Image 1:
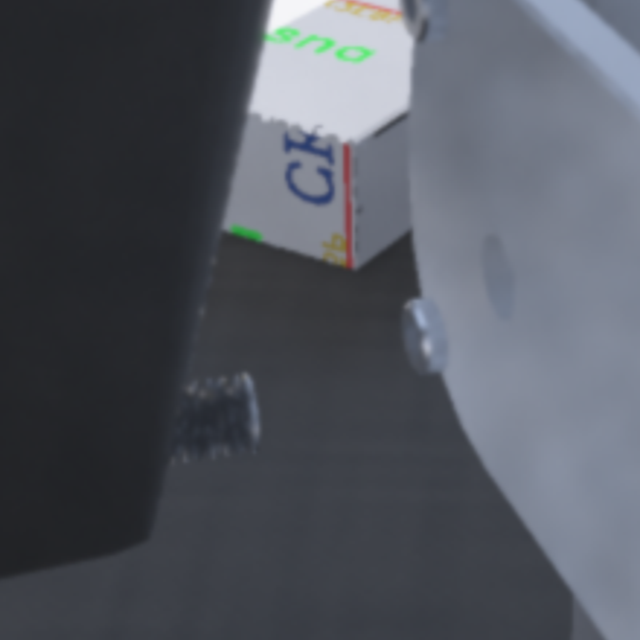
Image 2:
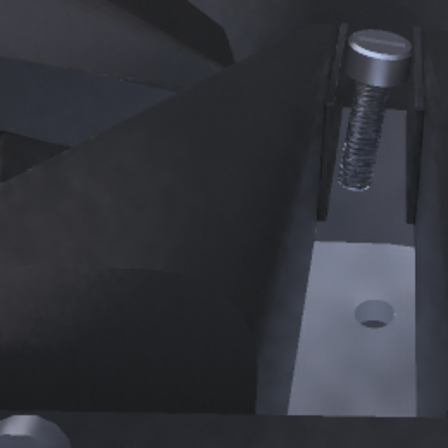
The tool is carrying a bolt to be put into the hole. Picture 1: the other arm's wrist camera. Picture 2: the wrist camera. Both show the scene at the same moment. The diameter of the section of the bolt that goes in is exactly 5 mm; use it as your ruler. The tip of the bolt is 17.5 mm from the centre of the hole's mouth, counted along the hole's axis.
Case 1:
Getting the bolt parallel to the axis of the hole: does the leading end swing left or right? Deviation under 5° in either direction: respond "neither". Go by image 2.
right

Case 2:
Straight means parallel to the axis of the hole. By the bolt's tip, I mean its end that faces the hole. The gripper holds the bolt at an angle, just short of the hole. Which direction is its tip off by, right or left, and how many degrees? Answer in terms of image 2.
Left, 7 degrees

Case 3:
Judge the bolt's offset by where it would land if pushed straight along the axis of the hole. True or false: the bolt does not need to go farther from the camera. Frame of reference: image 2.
True

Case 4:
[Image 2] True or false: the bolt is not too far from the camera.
False

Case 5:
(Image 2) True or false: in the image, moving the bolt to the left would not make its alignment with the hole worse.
False

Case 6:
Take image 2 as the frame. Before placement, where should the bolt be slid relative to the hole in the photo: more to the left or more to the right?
It should be slid more to the right.
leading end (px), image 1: (252, 413)
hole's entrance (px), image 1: (497, 276)
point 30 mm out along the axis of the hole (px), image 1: (18, 359)
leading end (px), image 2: (354, 181)
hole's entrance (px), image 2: (374, 313)
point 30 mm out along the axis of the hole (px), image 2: (389, 113)
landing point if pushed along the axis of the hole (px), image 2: (346, 293)
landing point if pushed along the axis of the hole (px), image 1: (521, 361)
